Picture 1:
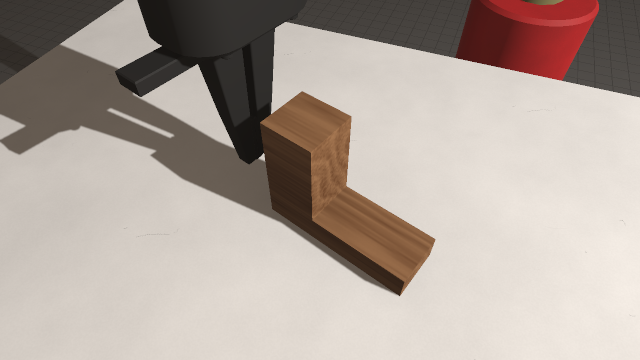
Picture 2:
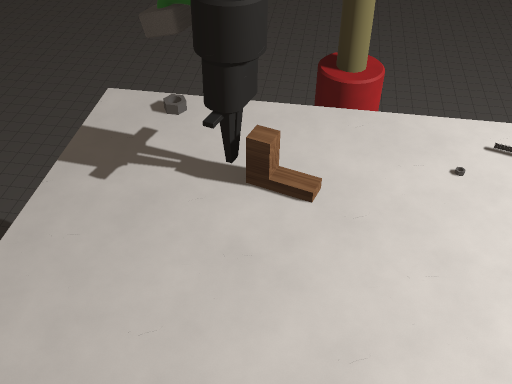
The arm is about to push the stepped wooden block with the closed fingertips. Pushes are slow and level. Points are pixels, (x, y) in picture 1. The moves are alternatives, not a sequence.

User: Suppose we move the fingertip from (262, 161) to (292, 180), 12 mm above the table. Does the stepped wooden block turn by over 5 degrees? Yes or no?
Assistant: No

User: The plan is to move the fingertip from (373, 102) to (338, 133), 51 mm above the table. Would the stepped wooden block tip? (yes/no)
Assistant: yes

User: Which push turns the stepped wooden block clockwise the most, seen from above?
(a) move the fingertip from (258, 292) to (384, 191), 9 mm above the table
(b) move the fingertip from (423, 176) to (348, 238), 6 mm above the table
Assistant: (b)

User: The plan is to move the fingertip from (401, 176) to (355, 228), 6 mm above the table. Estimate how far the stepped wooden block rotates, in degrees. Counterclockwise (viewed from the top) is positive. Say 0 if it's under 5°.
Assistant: -35
